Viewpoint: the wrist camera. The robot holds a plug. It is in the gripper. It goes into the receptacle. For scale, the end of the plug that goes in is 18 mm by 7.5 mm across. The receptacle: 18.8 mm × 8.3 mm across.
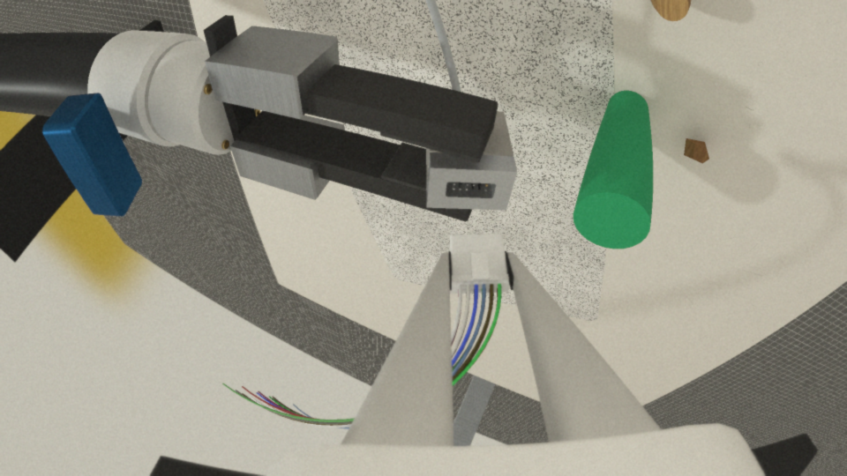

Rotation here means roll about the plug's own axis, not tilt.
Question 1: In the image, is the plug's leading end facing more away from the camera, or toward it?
away

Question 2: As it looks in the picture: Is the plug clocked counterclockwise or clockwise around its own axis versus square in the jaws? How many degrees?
0°

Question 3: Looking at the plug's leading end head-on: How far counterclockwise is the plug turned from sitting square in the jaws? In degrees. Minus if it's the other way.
0
